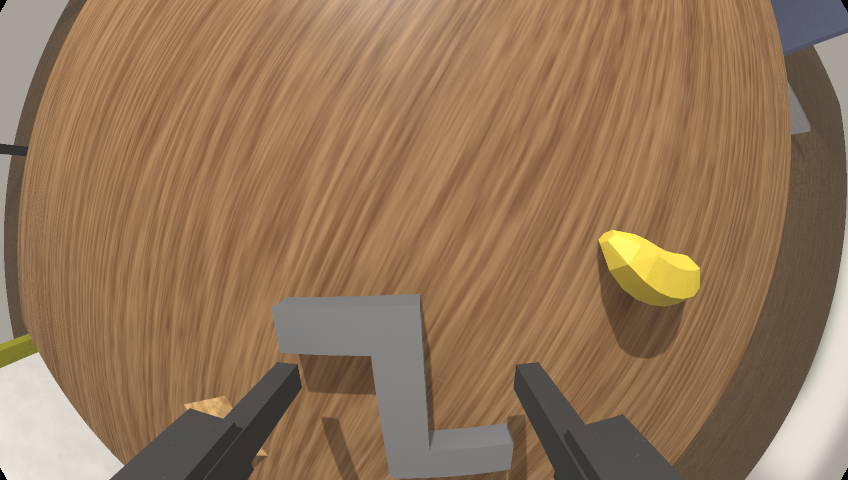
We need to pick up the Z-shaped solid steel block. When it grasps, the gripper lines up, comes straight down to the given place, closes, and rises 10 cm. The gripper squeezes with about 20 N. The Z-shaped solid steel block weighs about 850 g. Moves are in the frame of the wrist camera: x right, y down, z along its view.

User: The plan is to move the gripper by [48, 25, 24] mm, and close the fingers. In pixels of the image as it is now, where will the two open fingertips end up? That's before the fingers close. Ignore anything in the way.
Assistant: [401, 403] and [573, 388]

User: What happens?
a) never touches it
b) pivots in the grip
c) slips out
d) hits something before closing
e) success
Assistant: d
